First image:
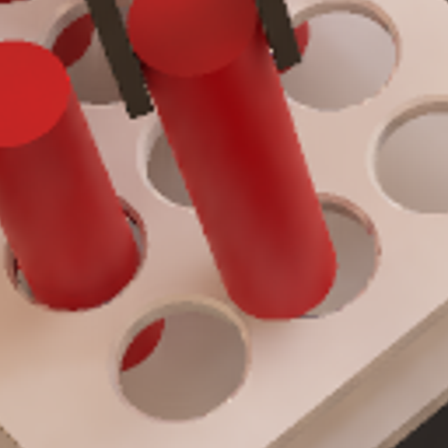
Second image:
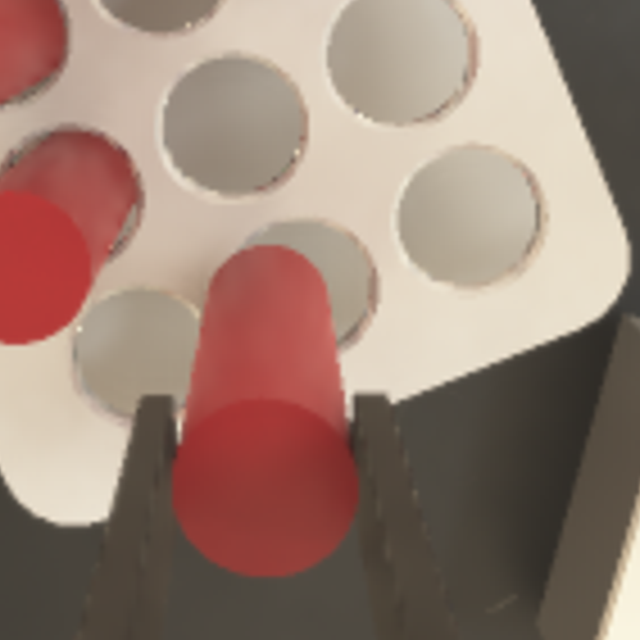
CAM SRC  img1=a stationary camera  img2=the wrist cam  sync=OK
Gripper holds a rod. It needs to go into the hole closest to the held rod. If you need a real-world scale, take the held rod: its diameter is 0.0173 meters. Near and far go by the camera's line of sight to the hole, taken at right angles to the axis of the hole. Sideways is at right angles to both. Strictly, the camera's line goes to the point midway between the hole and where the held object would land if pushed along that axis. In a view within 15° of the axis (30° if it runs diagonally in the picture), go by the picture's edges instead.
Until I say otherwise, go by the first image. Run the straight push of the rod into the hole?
Not yet. Move the rod 5 mm to the right and 2 mm away from the viewer. Then guide it straight in.
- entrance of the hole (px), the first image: (309, 254)
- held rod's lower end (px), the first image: (280, 269)
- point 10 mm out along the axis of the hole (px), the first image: (300, 226)
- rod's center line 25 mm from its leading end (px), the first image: (254, 196)
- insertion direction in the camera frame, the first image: [-0.04, 0.47, 0.88]
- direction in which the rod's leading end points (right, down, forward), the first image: [-0.03, 0.47, 0.88]
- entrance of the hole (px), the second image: (302, 290)
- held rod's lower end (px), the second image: (267, 304)
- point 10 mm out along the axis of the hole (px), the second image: (304, 305)
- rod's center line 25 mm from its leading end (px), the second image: (266, 348)
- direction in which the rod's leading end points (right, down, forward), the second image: [0.09, -0.17, 0.98]
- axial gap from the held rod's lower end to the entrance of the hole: 2 mm
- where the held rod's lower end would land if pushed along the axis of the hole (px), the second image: (267, 301)
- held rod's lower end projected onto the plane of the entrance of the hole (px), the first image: (281, 274)
